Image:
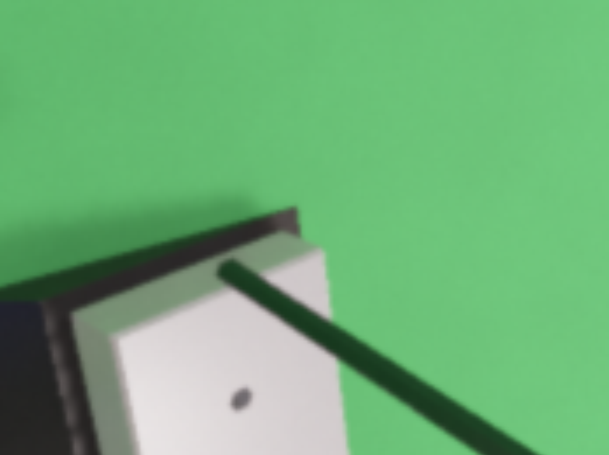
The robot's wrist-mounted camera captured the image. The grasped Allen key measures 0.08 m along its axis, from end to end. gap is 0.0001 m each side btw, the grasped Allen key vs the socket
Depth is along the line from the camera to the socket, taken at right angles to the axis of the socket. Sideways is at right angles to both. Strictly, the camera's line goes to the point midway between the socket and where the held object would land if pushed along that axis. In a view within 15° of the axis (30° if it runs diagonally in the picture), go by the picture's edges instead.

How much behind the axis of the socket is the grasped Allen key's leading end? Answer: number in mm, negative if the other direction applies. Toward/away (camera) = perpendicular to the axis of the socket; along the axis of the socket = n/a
-20.4

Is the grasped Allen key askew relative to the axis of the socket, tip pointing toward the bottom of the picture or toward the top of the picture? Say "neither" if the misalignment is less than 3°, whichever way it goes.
Up

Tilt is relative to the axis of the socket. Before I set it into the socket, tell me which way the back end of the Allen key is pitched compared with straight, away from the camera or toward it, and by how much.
Toward the camera by 2°

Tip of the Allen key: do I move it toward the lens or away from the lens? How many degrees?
Toward the lens, 2°

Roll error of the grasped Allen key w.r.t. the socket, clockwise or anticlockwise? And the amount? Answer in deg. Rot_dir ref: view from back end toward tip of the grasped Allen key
Unclear from this view: somewhere between 23° clockwise and 22° anticlockwise. A closer look or another angle would help.

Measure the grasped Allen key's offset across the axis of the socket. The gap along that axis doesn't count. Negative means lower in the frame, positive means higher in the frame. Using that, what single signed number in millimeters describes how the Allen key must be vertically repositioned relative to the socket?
-12.2 mm

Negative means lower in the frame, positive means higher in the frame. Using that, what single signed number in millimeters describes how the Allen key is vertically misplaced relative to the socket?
+12.2 mm

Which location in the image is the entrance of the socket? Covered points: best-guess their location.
[241, 399]

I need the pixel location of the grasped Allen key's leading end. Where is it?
[227, 269]

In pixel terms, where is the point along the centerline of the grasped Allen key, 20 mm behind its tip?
[327, 336]

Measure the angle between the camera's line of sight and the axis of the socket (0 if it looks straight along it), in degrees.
41

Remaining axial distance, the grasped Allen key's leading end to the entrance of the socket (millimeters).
10.3 mm

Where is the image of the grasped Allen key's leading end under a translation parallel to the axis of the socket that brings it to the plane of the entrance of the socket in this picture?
[175, 246]

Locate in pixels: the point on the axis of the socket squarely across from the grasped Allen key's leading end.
[291, 427]
